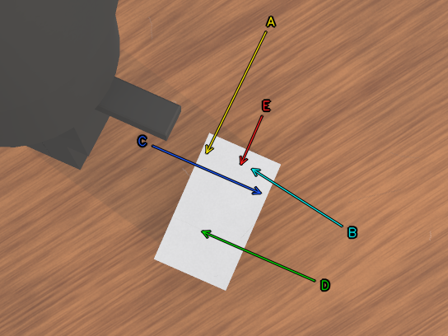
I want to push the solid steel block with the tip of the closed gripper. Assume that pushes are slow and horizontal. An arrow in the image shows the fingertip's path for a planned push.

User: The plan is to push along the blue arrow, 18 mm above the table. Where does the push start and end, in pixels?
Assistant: From [152, 145] to [260, 193]

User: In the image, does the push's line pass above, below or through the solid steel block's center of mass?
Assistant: Above it

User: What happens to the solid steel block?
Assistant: It slides, and turns clockwise by about 50° (seen from above).
